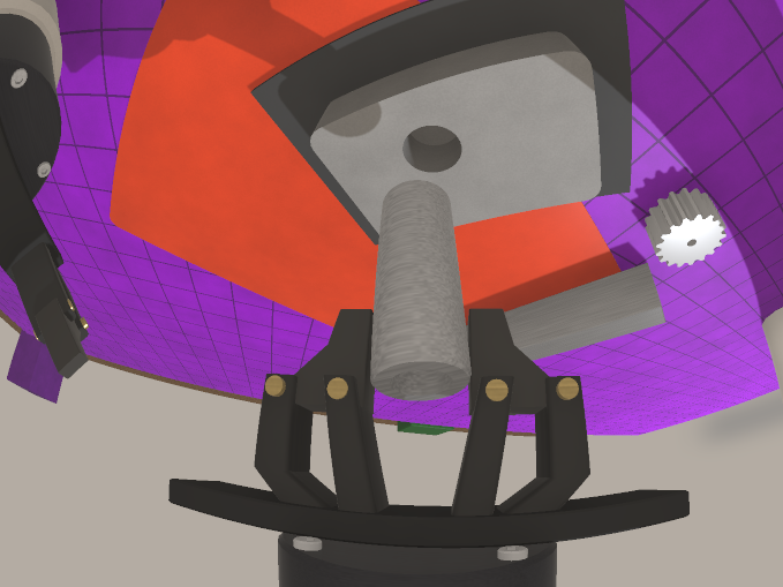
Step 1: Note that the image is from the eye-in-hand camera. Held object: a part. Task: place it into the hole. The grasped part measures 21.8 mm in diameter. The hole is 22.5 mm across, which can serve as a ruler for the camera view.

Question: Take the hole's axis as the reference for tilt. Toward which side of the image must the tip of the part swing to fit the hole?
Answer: Right

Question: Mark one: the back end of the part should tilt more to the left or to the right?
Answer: left

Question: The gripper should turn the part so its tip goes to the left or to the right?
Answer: So the tip goes to the right.

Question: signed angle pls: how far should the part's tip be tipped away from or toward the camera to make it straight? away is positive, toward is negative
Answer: -7°

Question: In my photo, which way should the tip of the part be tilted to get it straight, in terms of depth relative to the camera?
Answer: Toward the camera

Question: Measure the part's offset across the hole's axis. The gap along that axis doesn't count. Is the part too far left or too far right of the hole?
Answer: left

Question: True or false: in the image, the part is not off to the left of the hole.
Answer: False
